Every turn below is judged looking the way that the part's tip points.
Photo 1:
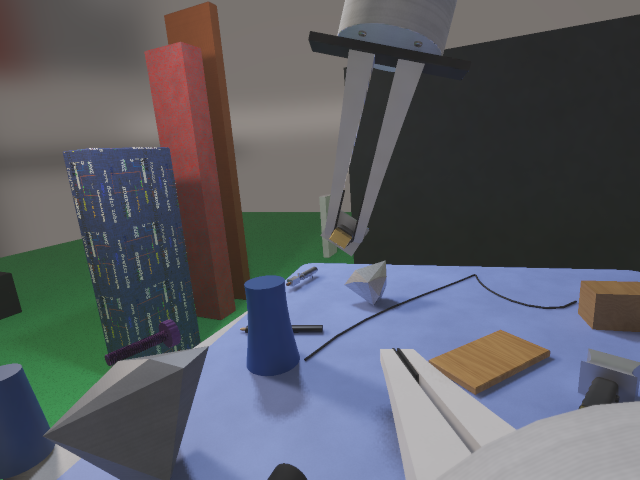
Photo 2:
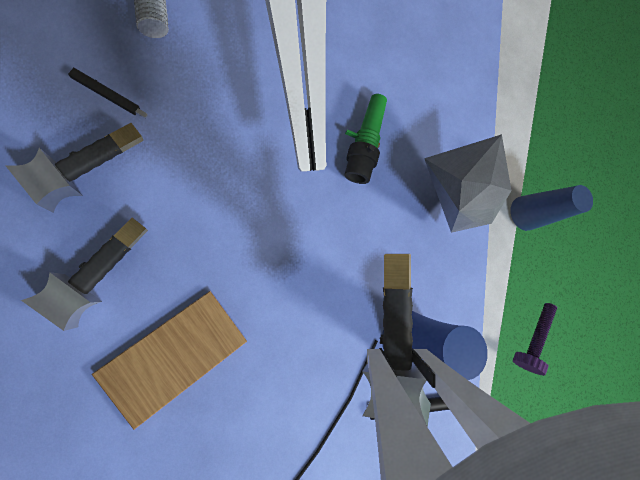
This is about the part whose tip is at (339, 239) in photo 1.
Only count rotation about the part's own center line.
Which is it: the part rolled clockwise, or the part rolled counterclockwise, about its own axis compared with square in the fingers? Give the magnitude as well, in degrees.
20° counterclockwise
